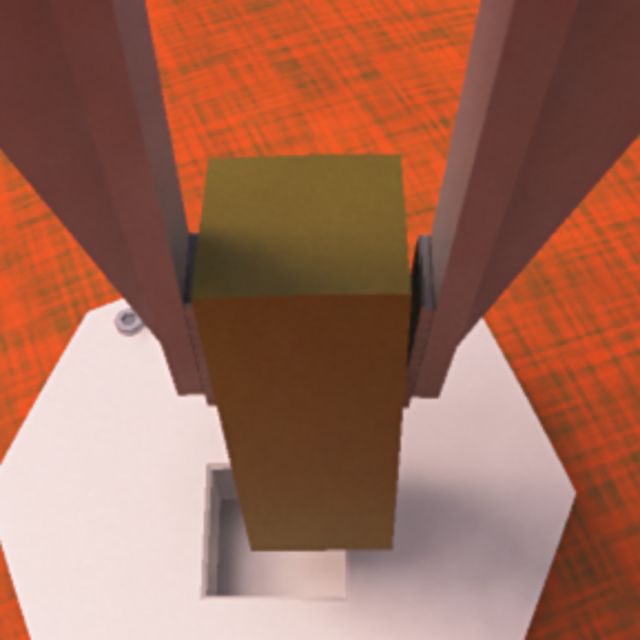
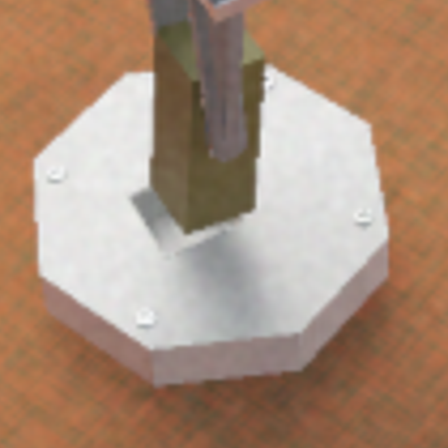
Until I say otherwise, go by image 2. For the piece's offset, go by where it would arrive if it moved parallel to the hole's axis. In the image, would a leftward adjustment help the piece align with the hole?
Yes
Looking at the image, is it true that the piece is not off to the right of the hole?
No
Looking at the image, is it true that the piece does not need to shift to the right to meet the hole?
Yes
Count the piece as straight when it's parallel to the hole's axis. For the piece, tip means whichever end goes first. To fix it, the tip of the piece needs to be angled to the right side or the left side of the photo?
It needs to be angled to the right side.
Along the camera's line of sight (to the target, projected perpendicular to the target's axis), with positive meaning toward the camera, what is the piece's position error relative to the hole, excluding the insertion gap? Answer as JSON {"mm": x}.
{"mm": 5.8}
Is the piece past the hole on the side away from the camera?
No
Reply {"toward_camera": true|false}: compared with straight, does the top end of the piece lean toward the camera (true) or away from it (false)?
{"toward_camera": false}
